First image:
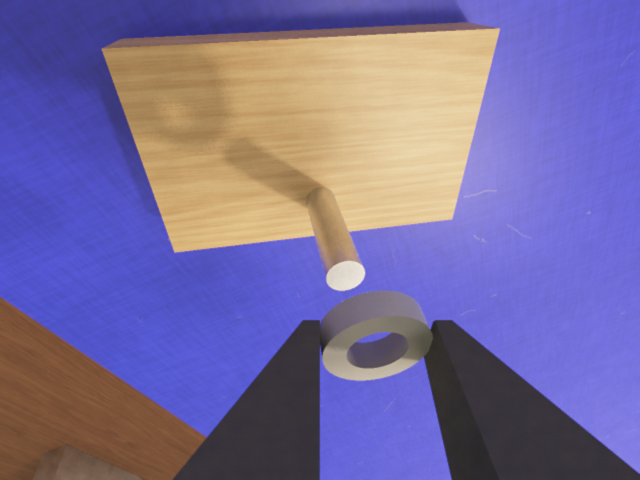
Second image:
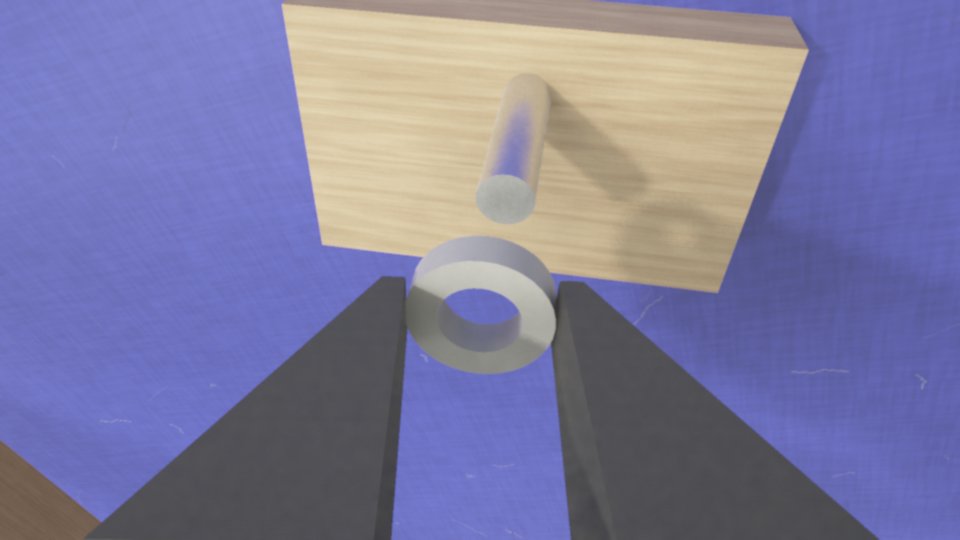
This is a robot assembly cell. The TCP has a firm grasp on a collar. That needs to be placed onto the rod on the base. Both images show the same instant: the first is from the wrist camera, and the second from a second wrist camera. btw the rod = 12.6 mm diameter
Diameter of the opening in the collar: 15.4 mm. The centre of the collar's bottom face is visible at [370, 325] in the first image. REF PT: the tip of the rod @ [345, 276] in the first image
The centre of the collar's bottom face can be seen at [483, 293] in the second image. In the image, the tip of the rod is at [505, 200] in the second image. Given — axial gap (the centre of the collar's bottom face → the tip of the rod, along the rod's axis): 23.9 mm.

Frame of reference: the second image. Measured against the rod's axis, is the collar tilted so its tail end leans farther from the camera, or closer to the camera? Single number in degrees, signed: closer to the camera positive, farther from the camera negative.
3
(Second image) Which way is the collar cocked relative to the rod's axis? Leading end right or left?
Left
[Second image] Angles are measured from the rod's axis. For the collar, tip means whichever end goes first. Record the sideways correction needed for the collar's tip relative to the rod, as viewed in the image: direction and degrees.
Right, 2°
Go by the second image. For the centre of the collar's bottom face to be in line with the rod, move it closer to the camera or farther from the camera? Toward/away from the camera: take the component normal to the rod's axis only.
Closer
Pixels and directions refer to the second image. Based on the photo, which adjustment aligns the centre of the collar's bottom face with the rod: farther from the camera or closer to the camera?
Closer
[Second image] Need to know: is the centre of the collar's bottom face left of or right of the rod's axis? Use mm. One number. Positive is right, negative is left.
-0.3
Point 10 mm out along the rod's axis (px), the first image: [353, 299]
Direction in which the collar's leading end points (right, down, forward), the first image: [-0.13, -0.64, 0.76]
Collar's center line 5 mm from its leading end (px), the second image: [480, 311]
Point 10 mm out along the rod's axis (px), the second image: [499, 229]
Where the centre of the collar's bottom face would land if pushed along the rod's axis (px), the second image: [500, 218]
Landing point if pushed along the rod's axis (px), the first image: [348, 264]
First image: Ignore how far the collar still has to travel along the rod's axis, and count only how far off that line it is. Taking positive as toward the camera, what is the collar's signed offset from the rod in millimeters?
+4.4 mm
